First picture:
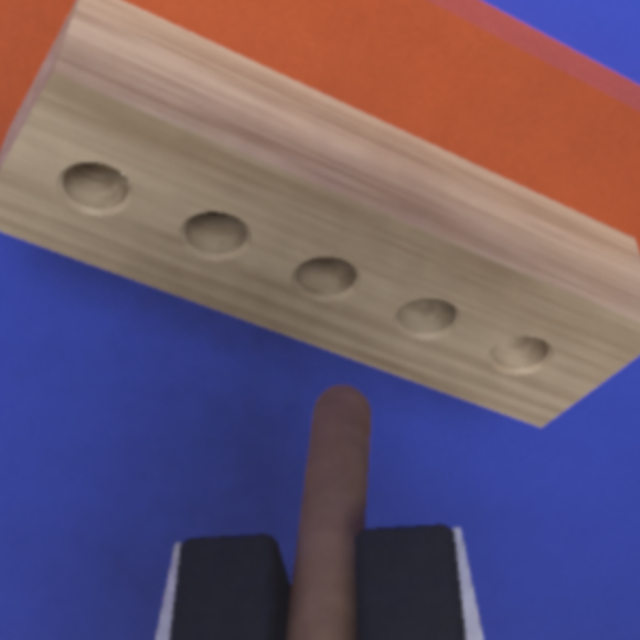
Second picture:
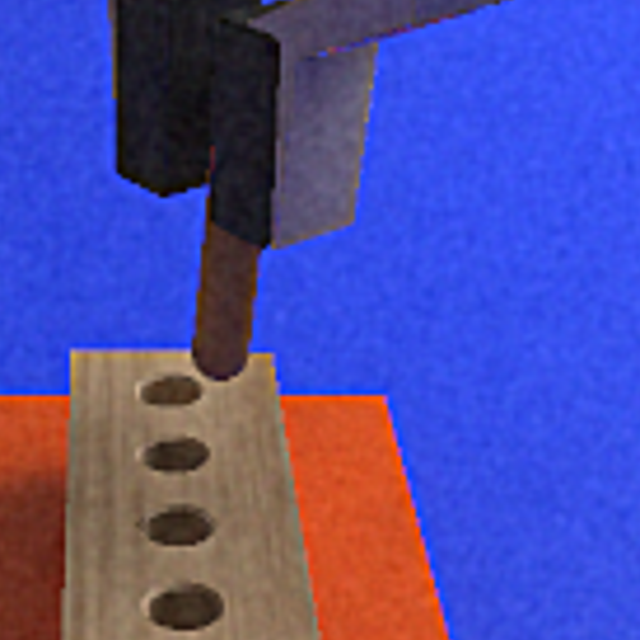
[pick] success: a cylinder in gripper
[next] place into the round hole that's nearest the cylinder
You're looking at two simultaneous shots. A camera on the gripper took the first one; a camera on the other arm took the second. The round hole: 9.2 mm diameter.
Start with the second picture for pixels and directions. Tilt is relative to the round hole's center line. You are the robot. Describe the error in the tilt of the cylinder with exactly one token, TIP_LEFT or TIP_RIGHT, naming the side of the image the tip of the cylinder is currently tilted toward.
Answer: TIP_LEFT
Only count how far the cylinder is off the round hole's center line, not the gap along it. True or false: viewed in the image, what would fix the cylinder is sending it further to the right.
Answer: False
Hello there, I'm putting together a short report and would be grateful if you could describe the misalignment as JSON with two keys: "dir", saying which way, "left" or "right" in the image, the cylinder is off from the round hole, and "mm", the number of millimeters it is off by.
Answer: {"dir": "right", "mm": 4.8}
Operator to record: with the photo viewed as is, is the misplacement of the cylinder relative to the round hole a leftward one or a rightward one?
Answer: Rightward
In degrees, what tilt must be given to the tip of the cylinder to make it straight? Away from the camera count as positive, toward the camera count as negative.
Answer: +9.4°
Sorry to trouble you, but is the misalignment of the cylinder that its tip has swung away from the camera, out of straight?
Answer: No
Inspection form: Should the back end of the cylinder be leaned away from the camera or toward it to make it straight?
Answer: The back end should be leaned 9.4° toward the camera.
